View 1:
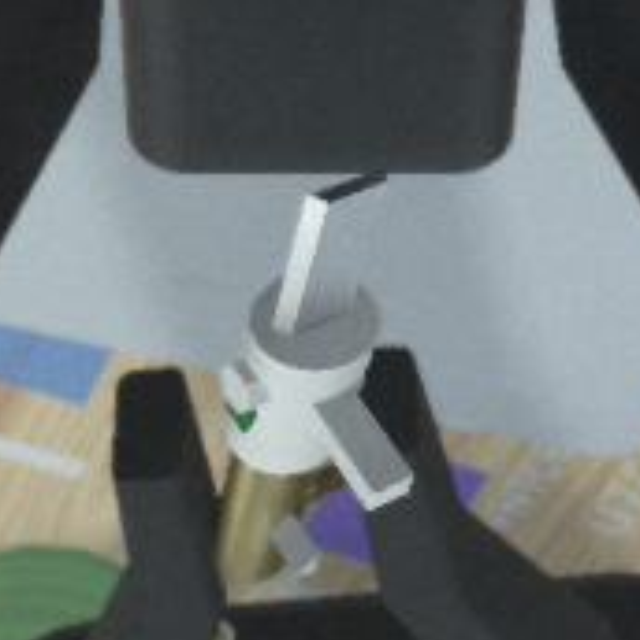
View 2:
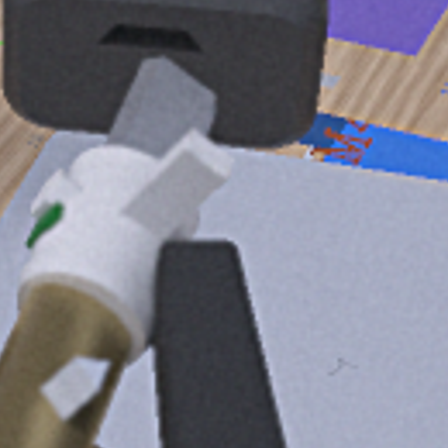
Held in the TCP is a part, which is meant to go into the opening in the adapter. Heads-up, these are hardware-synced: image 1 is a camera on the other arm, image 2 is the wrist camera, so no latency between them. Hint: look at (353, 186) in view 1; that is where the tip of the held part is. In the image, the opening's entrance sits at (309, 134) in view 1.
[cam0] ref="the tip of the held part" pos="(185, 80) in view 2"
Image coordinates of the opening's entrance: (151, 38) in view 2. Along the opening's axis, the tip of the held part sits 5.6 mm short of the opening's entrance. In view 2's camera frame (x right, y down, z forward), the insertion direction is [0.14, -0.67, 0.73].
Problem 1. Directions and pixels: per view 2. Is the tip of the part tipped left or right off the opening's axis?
right
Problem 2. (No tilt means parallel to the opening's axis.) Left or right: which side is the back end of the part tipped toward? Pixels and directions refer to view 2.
Left
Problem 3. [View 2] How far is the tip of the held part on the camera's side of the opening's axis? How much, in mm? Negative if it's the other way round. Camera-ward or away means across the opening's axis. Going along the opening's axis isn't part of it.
0.3
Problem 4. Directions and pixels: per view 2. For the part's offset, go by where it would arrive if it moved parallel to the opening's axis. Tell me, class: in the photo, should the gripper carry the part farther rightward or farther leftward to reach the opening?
It should carry it farther leftward.
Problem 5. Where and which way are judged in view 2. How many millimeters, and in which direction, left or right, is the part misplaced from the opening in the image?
3.4 mm, right
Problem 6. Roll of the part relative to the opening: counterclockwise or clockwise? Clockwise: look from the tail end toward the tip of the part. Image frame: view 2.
clockwise
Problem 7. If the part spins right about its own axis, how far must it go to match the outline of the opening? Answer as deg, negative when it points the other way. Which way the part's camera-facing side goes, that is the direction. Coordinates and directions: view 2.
-32
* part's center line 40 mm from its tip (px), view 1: (266, 490)
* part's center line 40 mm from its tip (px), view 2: (43, 408)
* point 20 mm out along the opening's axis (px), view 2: (126, 186)
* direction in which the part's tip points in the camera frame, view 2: [0.31, -0.64, 0.71]
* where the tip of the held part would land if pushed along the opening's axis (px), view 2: (190, 40)
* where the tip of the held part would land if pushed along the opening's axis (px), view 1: (355, 135)
